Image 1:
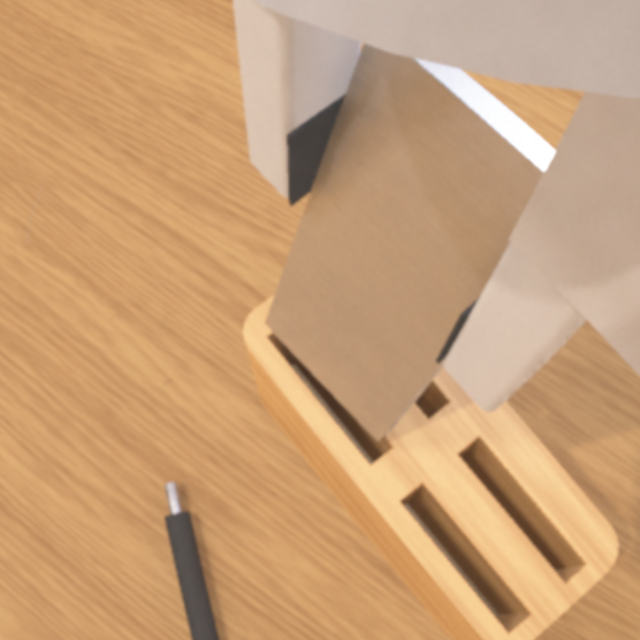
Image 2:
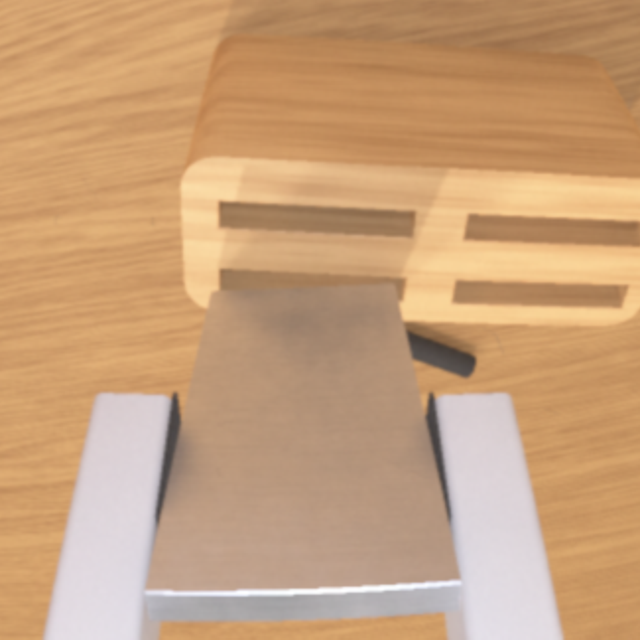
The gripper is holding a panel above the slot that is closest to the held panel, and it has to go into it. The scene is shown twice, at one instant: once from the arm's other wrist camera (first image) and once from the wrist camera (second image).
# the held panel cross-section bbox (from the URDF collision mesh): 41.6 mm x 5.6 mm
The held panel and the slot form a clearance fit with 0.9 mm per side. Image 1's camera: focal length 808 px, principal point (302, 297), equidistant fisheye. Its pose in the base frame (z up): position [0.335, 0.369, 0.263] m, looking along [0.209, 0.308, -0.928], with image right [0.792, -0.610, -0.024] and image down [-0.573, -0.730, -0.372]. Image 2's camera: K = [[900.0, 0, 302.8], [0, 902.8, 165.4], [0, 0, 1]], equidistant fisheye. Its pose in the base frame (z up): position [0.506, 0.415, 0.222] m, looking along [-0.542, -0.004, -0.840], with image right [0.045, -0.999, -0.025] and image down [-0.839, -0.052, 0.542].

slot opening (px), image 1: (328, 391)
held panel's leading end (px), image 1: (327, 375)
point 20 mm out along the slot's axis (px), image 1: (329, 368)
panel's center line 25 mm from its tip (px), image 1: (354, 327)
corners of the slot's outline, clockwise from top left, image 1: (266, 336), (289, 320), (393, 447), (370, 465)
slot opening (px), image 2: (312, 286)
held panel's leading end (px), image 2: (303, 298)
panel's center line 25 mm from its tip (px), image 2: (303, 350)
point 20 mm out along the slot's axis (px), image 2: (310, 346)
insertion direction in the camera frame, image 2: [0.02, -0.54, 0.84]
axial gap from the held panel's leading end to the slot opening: 0.0058 m
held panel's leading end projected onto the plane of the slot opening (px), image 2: (303, 281)
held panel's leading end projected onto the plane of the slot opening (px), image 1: (327, 382)

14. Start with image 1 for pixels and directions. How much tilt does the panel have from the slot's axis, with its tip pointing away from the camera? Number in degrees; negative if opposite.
-10

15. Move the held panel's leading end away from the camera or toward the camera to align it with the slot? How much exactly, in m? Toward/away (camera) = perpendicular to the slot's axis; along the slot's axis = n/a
toward, 0.0023 m

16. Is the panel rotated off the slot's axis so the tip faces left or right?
left

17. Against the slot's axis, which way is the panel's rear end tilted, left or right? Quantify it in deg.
right, 13 degrees

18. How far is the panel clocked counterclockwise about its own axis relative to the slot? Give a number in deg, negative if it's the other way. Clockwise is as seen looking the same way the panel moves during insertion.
5

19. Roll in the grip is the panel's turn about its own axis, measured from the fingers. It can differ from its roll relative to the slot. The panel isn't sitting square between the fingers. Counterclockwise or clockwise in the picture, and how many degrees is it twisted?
Counterclockwise, 3°

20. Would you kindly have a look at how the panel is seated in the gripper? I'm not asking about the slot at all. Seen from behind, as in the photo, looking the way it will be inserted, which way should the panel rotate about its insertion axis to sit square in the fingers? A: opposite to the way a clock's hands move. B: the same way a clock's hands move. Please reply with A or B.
B
